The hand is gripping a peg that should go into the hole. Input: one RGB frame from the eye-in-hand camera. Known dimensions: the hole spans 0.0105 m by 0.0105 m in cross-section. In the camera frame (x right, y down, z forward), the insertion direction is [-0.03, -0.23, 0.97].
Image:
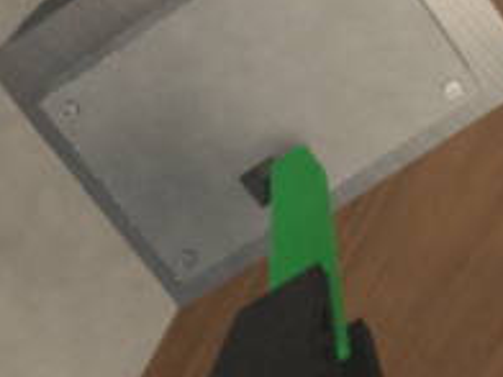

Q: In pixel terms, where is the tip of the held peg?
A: (299,168)
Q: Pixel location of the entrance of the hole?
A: (266,182)
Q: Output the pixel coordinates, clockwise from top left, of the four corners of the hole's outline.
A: (237,177), (271,155), (295,187), (261,209)
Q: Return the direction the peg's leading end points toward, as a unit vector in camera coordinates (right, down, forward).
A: [-0.05, -0.21, 0.98]
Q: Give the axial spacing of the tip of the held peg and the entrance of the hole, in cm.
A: 0.77 cm
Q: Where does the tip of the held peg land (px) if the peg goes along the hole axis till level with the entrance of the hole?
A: (299,156)
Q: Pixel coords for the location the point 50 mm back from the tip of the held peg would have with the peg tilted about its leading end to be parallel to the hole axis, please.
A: (299,270)
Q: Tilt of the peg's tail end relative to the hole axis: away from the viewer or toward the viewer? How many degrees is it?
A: Toward, 1.4°
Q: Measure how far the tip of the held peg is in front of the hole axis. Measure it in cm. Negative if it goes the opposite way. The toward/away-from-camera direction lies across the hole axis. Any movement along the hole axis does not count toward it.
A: 0.72
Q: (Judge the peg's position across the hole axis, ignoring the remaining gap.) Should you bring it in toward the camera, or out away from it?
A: Out away from it
